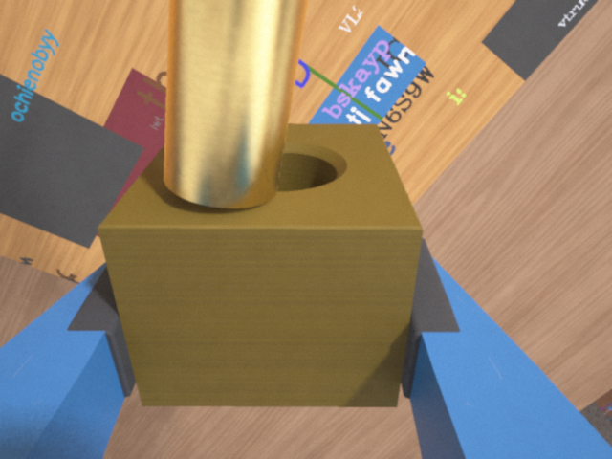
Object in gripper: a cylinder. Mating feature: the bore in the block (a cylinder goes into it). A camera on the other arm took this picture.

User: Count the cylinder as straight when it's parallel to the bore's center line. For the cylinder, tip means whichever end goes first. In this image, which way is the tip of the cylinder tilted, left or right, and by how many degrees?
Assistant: Left, 10 degrees
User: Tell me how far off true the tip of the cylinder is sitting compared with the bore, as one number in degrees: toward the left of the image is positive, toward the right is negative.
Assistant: 10°
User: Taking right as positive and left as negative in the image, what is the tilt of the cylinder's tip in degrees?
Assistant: -10°
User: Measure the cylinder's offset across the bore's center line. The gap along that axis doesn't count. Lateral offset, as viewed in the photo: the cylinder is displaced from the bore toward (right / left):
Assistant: Left
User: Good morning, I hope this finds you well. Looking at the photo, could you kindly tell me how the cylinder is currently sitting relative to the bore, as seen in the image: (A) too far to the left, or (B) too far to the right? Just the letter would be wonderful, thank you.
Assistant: A
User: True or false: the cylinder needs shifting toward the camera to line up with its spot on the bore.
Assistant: False
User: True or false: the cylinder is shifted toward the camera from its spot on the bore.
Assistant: True
